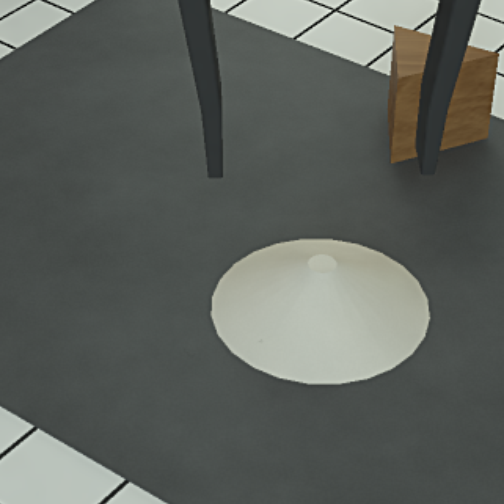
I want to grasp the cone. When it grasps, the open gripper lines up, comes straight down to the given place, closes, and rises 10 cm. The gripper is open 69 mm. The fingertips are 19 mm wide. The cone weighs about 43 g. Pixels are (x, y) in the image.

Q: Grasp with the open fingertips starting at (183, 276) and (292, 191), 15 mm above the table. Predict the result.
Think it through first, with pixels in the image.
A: Way in: clear.
Between the pads: nothing. They close 9 mm short of it.
Answer: The fingers miss it, and close on air.
